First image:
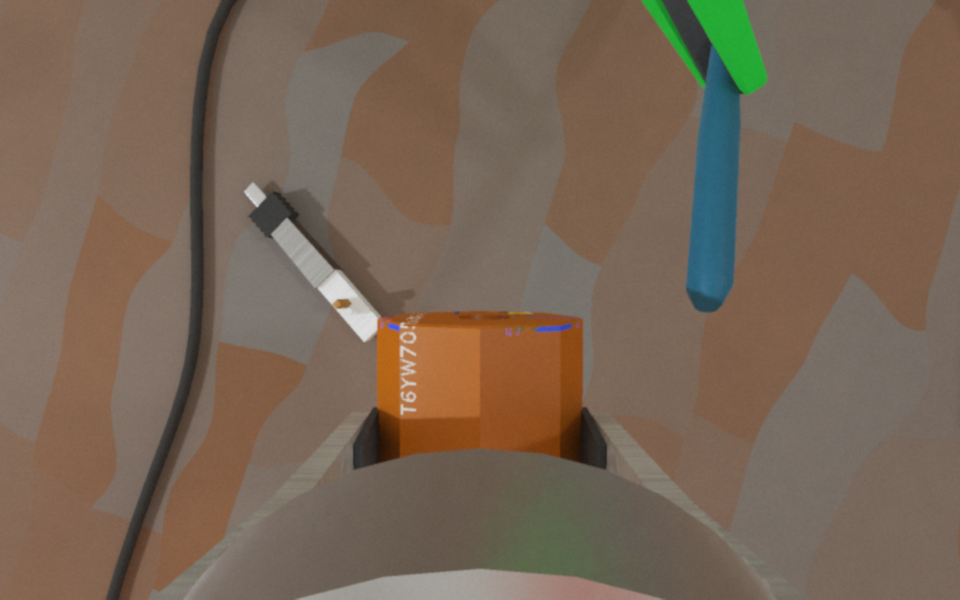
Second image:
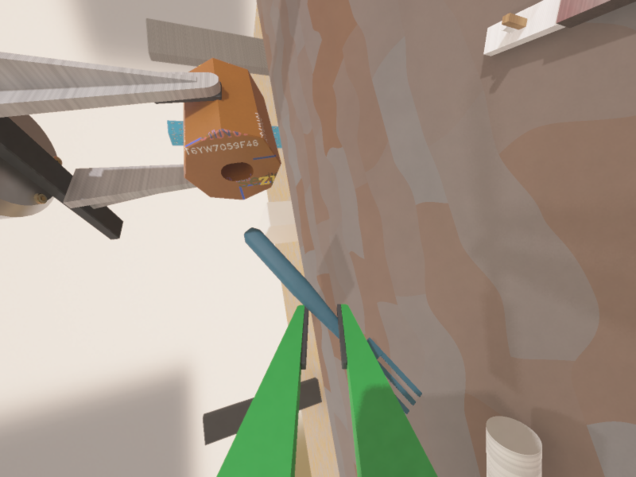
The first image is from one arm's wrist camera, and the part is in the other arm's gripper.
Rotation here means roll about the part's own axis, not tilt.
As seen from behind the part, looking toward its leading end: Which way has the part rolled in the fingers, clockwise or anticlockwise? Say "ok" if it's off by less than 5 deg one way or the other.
Clockwise
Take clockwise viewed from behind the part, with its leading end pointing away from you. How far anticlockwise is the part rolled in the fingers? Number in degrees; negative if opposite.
-10
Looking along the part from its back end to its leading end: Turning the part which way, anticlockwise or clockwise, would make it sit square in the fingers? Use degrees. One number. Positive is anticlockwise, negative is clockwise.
10
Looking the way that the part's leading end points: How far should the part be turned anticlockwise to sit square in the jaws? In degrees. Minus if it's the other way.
10
